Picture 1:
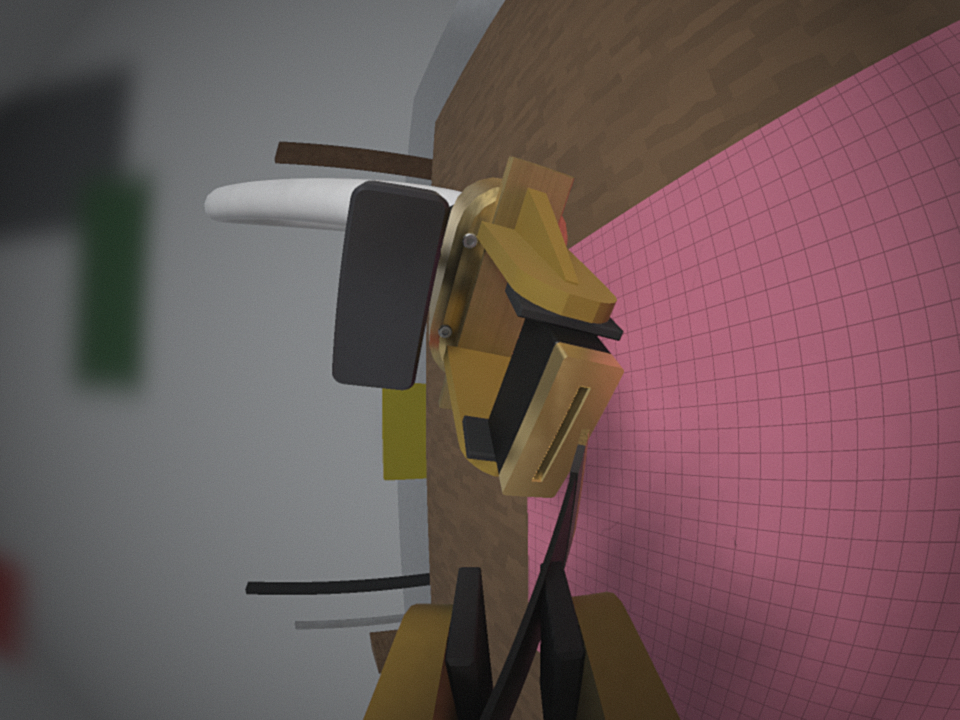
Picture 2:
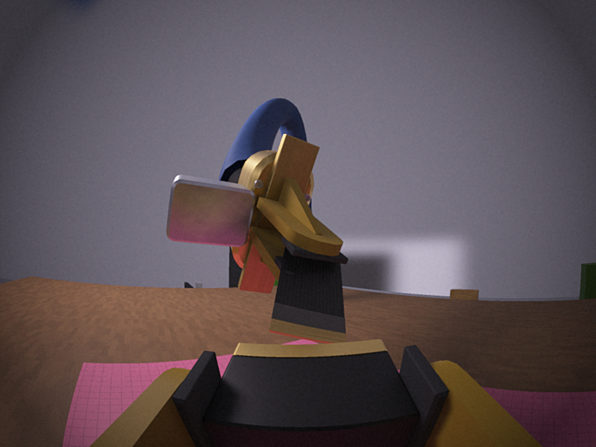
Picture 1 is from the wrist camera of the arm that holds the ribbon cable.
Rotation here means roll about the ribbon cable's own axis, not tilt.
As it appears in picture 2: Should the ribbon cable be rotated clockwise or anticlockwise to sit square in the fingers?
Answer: Clockwise
